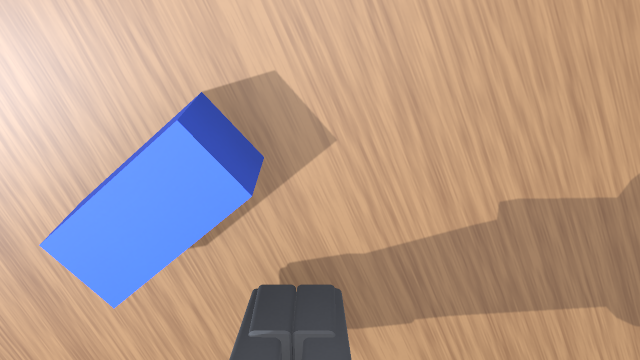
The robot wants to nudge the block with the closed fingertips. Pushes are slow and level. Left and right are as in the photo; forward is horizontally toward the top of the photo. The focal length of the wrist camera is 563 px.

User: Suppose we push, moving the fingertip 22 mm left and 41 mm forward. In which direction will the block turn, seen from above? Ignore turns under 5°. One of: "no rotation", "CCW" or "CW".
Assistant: CCW
